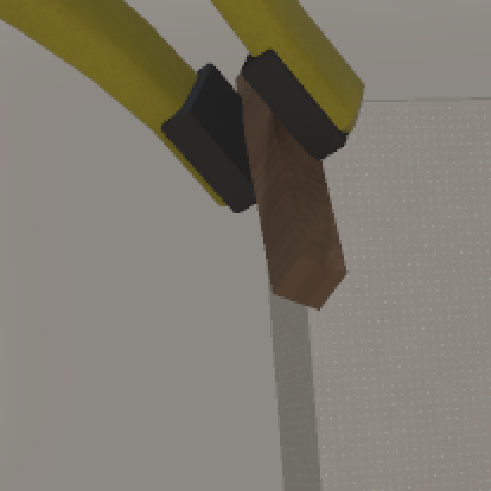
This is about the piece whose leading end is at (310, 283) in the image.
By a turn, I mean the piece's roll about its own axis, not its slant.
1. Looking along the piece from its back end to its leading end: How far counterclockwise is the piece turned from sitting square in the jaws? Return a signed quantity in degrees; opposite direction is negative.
-18.7
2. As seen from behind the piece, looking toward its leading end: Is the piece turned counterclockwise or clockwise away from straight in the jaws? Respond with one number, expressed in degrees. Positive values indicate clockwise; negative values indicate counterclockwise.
+18.7
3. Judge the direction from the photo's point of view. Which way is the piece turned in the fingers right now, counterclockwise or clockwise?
counterclockwise
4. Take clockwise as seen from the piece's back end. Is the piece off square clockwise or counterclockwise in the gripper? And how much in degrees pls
clockwise, 18.7°
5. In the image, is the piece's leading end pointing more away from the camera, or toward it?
toward
